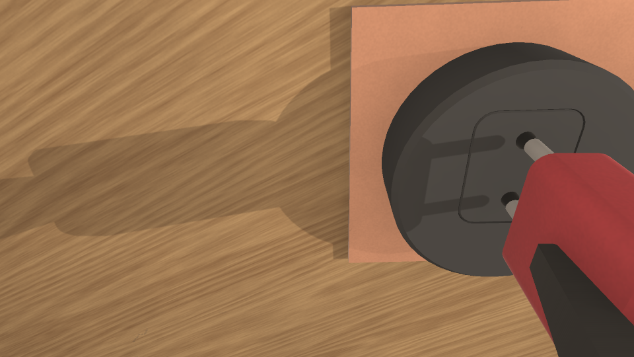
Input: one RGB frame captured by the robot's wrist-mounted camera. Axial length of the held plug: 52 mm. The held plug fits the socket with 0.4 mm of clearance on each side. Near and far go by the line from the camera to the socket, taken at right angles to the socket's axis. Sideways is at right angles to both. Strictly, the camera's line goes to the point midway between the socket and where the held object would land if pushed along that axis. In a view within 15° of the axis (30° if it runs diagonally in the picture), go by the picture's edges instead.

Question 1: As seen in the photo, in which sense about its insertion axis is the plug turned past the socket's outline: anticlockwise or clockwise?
clockwise
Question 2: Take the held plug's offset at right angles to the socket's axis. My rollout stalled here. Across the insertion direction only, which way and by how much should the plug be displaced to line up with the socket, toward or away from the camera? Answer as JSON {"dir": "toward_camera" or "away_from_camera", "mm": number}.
{"dir": "away_from_camera", "mm": 1.0}
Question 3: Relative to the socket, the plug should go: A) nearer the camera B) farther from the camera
B
